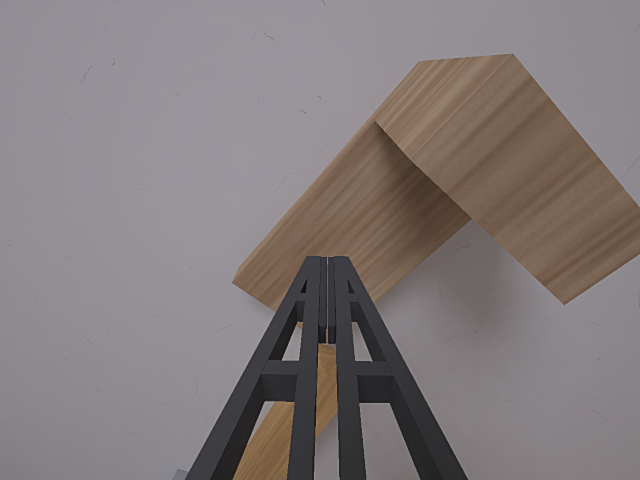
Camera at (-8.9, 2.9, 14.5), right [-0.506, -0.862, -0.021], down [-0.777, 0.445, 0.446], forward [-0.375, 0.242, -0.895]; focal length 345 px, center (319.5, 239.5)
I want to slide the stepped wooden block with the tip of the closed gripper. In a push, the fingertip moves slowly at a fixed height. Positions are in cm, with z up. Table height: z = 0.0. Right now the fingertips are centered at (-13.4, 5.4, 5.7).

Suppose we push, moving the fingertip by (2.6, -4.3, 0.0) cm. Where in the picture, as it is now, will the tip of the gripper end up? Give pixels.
(430, 106)

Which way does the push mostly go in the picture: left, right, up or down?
up

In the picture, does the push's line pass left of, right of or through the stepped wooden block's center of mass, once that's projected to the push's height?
Left of it

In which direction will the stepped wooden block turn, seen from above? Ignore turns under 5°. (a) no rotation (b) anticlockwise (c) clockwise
c
